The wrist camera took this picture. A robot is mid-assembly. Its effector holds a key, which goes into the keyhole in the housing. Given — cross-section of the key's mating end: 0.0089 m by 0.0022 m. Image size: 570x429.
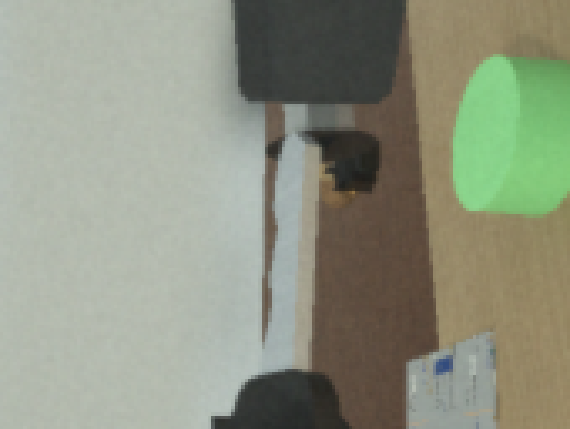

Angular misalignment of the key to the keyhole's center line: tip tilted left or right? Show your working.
Tip at [296, 137]
30 mm back along its center line: [283, 363]
If it were straight, that would be at [310, 367]
The difference has a component of 26.1 px left
At about 8.36 px/mm, that's 26.1 / 8.36 = 3.1 mm
Its tail end leans asin(3.1 / 30) = 6° that way, so its tip points right
=> Right
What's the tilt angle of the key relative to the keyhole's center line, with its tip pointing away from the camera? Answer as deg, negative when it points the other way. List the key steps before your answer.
If it were straight, the key would be seen about 71° from end-on
It's seen about 64° from end-on
Its tail end leans 71 - 64 = 7° toward the camera, so its tip points away from the camera
=> 7
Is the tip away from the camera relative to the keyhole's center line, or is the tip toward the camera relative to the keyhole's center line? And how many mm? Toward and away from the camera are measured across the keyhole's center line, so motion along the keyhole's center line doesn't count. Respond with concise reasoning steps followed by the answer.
Tip at [296, 137], keyhole at [319, 147]
Gap along the axis ≈ 0.4 mm
Pushed straight in, it lands at [296, 134]
Its miss has a component of 14.4 px toward the camera
Scale that way ≈ 2.34 px/mm
Offset = 14.4 / 2.34 = 6.2 mm
=> Toward, 6.2 mm
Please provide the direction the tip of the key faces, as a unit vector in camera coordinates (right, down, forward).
[0.12, -0.95, 0.30]
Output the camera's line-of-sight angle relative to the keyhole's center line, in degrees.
72°
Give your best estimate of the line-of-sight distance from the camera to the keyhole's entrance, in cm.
11.3 cm
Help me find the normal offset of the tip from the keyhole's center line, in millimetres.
6.8 mm
